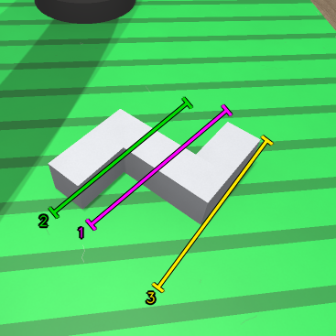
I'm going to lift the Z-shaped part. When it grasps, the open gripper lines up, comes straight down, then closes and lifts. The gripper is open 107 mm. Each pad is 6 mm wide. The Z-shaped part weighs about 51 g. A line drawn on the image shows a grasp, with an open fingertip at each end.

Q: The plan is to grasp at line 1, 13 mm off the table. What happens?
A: It's held firmly, and lifts cleanly.
